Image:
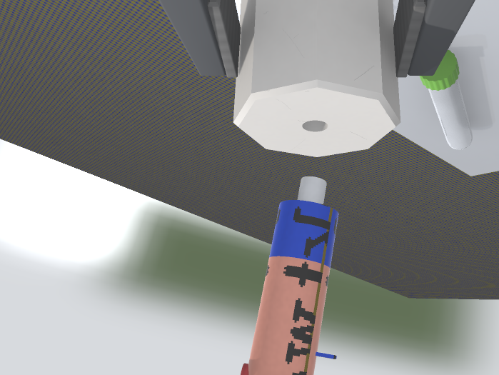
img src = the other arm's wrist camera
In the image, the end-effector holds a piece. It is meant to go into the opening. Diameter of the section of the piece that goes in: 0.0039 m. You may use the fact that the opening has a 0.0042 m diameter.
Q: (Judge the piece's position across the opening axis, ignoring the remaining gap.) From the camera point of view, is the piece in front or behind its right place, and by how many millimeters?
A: In front, 2 mm
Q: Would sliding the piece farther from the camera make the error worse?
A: No
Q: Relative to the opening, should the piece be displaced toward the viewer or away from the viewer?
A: Away from the viewer
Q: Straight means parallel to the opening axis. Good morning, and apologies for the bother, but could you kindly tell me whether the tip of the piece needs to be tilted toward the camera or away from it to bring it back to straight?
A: Away
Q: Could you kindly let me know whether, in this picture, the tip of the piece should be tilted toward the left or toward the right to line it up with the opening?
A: The tip should be tilted toward the left.
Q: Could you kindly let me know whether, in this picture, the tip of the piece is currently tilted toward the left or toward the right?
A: The tip is tilted toward the right.
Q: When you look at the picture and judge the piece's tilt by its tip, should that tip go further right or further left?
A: The tip should go further left.
